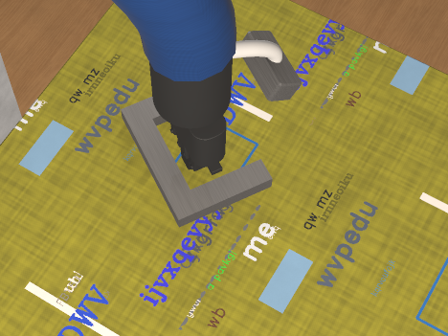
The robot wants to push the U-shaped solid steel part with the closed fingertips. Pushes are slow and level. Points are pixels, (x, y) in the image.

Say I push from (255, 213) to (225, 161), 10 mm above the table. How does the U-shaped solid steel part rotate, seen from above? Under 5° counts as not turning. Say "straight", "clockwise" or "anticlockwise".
anticlockwise

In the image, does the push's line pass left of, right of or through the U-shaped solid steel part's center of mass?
Right of it

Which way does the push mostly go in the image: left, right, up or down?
up
